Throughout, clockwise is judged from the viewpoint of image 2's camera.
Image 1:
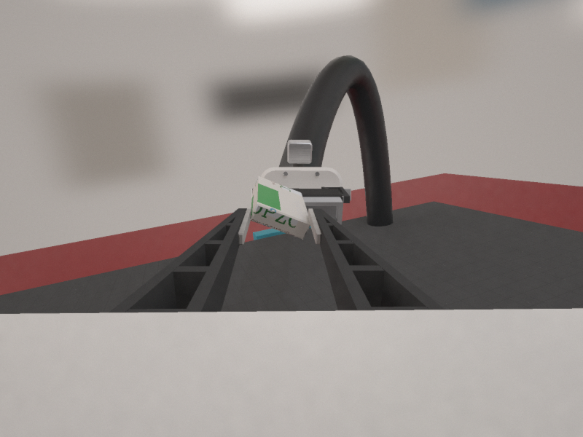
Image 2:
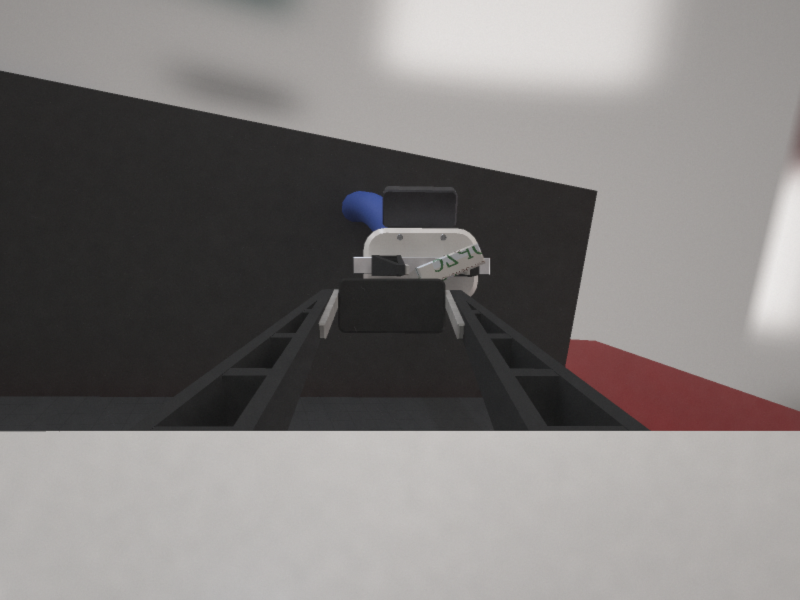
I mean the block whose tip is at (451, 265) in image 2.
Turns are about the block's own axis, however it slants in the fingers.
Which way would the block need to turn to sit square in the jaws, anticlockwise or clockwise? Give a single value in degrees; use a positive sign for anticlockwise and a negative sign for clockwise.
-23
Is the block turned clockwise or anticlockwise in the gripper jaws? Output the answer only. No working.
Anticlockwise
